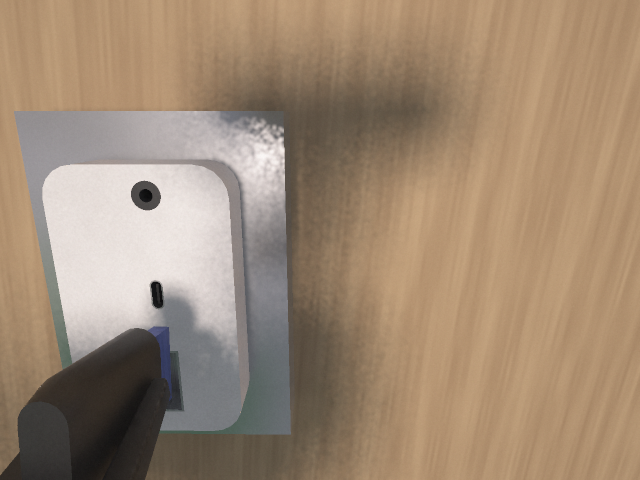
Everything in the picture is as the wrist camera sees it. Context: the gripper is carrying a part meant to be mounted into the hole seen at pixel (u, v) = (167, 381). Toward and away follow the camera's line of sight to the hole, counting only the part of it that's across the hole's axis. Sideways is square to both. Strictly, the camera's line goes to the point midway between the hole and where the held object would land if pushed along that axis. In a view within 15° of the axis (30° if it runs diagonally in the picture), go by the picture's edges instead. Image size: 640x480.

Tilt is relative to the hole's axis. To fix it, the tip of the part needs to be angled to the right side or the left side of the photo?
It needs to be angled to the left side.
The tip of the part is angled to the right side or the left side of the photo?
It is angled to the right side.
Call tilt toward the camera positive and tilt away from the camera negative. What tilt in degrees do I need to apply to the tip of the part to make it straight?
+5°
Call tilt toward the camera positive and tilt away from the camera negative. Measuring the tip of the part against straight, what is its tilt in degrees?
-5°
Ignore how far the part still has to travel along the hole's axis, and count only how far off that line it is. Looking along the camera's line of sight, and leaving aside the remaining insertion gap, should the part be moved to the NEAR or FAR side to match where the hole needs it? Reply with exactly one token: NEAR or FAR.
FAR
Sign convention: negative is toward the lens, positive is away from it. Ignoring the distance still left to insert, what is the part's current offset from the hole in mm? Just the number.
-18.2
